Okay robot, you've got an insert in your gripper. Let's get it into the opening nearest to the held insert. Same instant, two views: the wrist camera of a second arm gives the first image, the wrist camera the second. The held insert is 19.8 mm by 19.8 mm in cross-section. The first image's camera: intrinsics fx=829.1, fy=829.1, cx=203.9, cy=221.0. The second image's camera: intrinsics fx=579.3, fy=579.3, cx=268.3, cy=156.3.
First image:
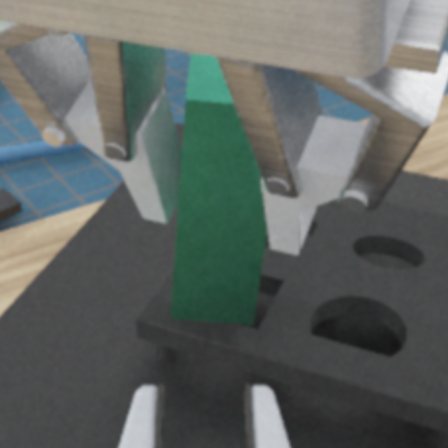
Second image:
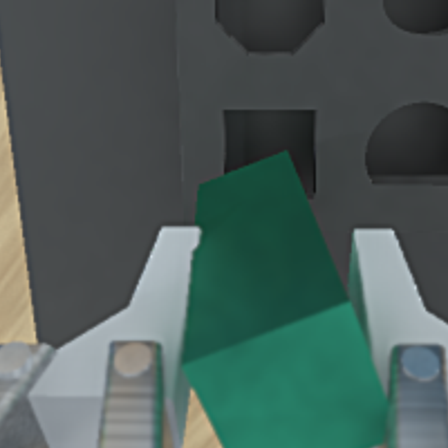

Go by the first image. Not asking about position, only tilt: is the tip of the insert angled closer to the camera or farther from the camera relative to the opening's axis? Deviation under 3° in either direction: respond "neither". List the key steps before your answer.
Tip at (212, 293)
50 mm back along its center line: (232, 121)
If it were straight, that would be at (212, 116)
The difference has a component of 3.3 px closer to the camera
At about 2.32 px/mm, that's 3.3 / 2.32 = 1.4 mm
Its tail end leans asin(1.4 / 50) = 2° that way, so its tip points farther from the camera
Answer: neither

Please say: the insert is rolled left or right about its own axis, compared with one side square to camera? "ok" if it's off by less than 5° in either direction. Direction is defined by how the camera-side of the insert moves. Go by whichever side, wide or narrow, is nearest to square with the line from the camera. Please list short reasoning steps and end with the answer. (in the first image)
Across its tip, its midline runs from (173, 290) to (252, 296)
Square to the camera, that would run from (173, 289) to (252, 298)
So it's rolled about 2° right
Answer: ok

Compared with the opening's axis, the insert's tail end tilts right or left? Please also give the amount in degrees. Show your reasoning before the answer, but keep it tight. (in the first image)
Tip at (212, 293)
50 mm back along its center line: (232, 121)
If it were straight, that would be at (212, 116)
The difference has a component of 19.6 px right
At about 4.71 px/mm, that's 19.6 / 4.71 = 4.2 mm
Its tail end leans asin(4.2 / 50) = 5° that way, so its tip points left
Answer: right, 5°

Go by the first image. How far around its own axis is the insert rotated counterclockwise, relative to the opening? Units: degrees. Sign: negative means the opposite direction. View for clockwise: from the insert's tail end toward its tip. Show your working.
Across its tip, its midline runs from (173, 290) to (252, 296)
Matched to the opening, that would run from (176, 280) to (250, 306)
So it's rolled about 21° counterclockwise
Answer: 21

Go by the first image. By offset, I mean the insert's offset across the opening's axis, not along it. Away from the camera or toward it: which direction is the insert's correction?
Away from the camera.

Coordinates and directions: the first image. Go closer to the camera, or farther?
Farther.

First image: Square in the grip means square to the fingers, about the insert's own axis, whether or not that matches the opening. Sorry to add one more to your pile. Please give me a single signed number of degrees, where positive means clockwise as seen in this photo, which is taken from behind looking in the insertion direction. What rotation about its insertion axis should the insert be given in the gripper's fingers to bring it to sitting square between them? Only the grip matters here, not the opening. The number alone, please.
21

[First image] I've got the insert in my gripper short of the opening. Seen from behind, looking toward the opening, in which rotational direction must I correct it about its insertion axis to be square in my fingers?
Clockwise
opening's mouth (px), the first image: (234, 293)
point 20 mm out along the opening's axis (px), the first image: (235, 233)
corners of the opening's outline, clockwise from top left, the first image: (213, 261), (284, 280), (257, 329), (183, 308)
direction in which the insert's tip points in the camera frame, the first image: [-0.08, 0.78, 0.62]
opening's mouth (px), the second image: (269, 155)
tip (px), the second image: (259, 208)
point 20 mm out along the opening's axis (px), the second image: (269, 186)
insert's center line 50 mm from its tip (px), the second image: (286, 350)
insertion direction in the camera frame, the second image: [0.00, -0.29, 0.96]
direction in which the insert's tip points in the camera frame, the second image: [-0.08, -0.29, 0.95]
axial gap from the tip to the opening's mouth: 7.2 mm
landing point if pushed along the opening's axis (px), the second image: (260, 196)
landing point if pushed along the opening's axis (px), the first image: (213, 315)
